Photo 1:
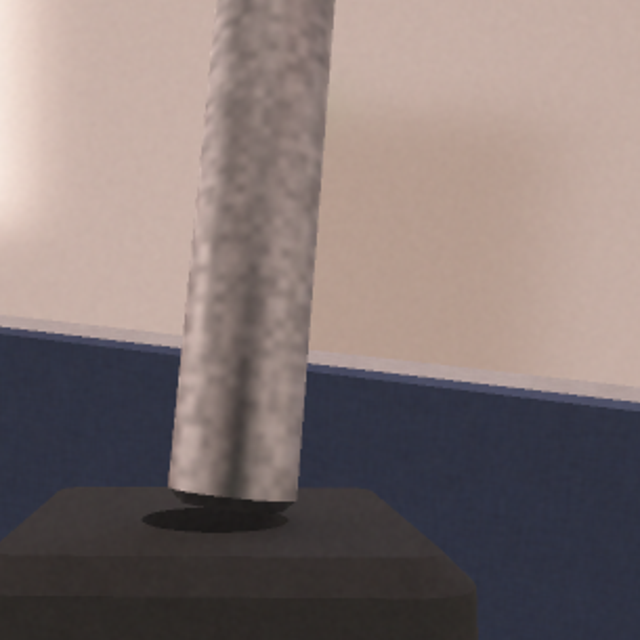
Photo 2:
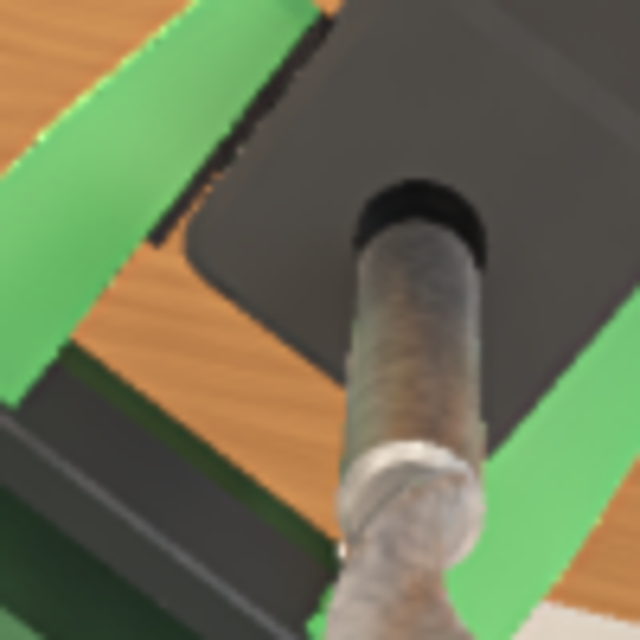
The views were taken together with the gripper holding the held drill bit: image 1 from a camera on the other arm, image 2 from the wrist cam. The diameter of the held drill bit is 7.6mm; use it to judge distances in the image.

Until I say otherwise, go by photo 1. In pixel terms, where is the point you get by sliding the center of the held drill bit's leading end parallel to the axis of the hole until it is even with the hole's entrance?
(230, 523)
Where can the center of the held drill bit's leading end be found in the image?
(230, 506)
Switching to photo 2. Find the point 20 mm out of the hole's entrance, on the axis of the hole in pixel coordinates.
(374, 354)
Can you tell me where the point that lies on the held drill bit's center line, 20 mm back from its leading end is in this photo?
(413, 390)
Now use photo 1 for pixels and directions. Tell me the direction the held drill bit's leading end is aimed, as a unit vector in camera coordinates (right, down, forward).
[-0.10, 0.98, -0.16]
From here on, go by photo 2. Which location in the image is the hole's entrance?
(420, 244)
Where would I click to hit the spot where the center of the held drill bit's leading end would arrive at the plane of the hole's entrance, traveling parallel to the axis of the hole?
(419, 268)
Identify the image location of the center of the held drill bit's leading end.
(417, 273)
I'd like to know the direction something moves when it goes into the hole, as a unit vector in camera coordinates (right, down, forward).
[0.19, -0.25, 0.95]
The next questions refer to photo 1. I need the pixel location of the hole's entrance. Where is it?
(215, 519)
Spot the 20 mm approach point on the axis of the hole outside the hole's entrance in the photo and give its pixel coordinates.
(212, 192)
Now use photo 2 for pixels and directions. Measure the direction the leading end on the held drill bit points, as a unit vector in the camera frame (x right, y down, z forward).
[0.07, -0.26, 0.96]
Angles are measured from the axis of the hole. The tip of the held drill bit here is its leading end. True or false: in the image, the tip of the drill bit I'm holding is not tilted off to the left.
False
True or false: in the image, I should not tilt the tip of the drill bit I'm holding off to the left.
True
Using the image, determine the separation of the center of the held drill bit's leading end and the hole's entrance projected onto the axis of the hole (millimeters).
1.0
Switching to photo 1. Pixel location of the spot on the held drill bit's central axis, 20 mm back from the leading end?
(259, 179)
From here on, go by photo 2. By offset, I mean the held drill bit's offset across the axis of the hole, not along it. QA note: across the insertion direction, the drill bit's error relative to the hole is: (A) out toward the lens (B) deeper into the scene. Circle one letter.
B
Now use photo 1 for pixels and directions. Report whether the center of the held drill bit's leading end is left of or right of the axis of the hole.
Right
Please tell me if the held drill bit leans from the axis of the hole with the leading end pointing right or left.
Left
